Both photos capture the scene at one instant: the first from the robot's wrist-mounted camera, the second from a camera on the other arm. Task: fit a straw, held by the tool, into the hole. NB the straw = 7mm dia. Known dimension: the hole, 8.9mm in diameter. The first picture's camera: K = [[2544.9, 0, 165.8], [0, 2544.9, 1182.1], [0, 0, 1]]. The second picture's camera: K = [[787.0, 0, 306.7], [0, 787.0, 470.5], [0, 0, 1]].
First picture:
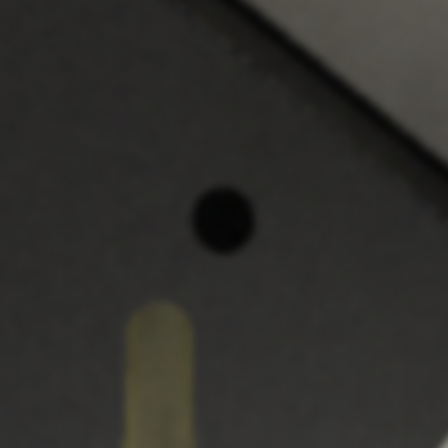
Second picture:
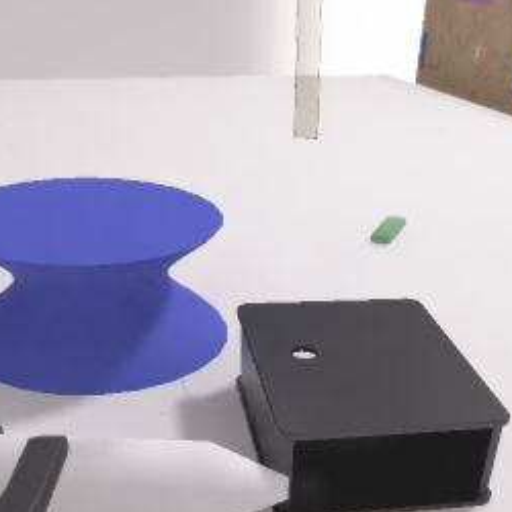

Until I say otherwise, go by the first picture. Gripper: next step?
Swing the straw's back end 7° left and 5° toward the top of the picture, pivoting on its tip. Shift the straw 5 mm toward the bottom of the picture. Then slide it straight in.
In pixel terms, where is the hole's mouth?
[223, 221]
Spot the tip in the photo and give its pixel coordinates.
[159, 333]
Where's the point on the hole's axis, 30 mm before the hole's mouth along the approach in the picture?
[197, 281]
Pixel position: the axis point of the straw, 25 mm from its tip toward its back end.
[159, 426]
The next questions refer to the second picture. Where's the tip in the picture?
[306, 137]
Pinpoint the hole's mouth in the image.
[303, 352]
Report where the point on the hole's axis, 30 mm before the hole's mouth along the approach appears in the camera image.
[309, 266]
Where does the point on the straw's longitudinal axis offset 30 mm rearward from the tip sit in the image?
[309, 16]
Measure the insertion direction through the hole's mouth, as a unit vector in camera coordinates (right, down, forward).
[-0.06, 0.82, 0.58]
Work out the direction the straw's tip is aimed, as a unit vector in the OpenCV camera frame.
[-0.03, 0.89, 0.45]
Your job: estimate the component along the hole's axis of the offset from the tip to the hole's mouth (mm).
69 mm
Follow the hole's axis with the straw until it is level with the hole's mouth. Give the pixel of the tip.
[293, 355]
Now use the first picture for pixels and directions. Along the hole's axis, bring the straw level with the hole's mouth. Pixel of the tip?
[225, 185]
